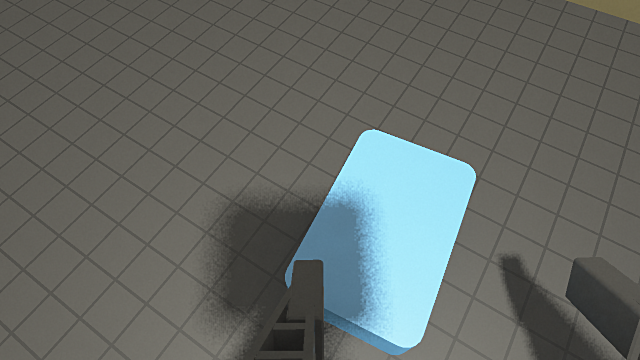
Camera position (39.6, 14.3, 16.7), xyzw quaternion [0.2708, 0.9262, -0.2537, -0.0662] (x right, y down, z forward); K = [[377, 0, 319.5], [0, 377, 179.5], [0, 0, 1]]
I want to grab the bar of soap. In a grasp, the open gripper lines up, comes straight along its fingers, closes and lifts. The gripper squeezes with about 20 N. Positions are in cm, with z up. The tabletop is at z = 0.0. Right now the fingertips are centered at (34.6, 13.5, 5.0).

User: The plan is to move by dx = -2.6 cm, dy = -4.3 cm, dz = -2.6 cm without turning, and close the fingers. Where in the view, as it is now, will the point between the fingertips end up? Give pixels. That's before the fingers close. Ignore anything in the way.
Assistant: (408, 180)

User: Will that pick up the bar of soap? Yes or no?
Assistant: No

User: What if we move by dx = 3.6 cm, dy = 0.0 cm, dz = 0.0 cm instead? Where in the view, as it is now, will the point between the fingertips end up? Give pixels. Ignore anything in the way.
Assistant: (351, 345)

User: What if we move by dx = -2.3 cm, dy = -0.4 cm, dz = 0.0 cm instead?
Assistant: (489, 233)

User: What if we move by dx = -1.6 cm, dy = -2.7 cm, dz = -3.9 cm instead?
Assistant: (408, 232)

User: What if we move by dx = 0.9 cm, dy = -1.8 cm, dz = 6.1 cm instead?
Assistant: (433, 133)

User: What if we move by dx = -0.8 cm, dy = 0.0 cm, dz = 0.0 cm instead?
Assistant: (465, 264)

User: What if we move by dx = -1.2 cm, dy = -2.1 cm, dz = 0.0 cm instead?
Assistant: (430, 209)

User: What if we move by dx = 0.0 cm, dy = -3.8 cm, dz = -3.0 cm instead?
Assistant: (365, 223)

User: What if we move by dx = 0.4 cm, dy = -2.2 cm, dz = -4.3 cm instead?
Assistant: (377, 269)
